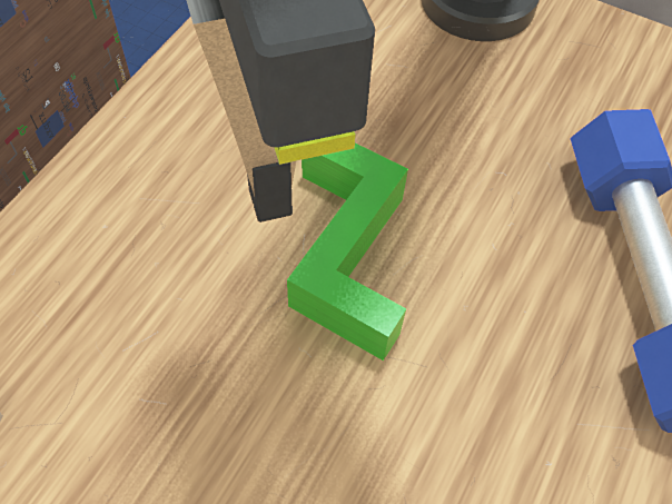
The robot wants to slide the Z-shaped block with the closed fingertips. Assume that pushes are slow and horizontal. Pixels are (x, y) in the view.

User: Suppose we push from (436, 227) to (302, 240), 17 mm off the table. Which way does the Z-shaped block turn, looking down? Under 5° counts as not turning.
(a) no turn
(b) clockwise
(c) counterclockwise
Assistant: c
